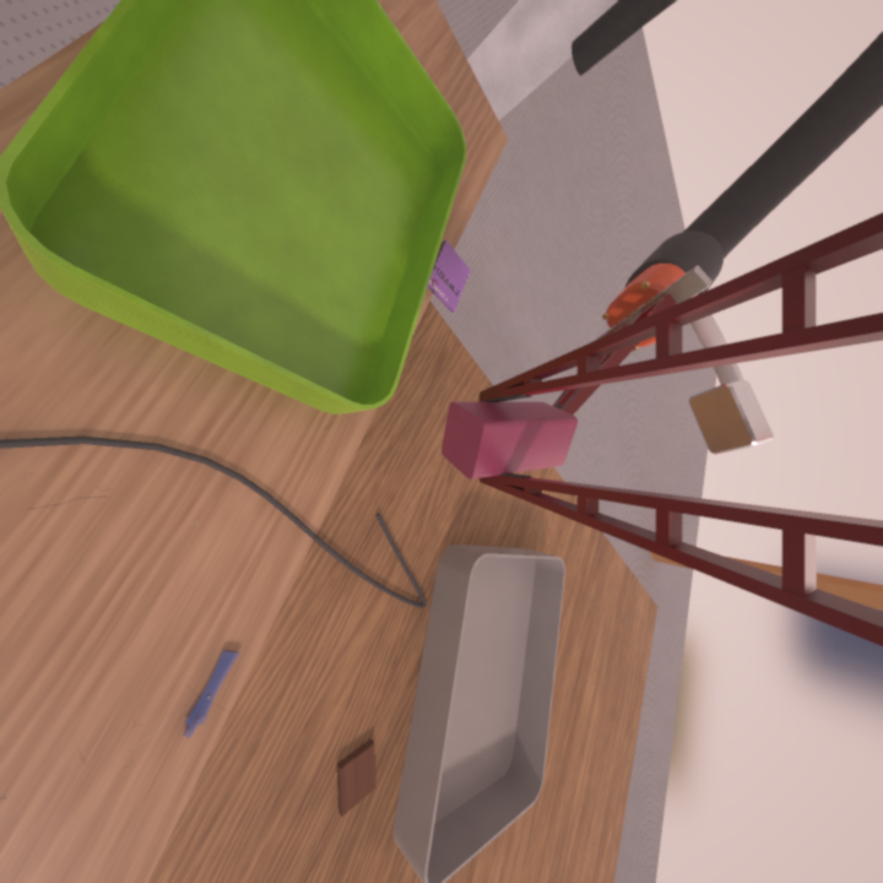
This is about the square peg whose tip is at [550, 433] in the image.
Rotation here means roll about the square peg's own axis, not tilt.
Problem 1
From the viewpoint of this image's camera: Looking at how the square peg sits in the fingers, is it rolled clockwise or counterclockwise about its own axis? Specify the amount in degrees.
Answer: 24 deg clockwise
